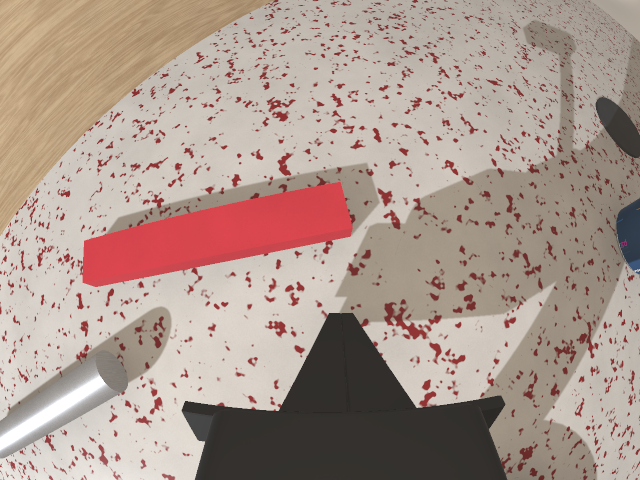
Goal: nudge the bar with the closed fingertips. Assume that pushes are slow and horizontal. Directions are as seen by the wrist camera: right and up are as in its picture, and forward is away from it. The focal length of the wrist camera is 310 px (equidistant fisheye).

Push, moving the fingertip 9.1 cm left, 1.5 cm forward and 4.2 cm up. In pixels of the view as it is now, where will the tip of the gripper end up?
(193, 244)

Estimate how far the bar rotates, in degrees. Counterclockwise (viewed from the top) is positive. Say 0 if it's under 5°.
0
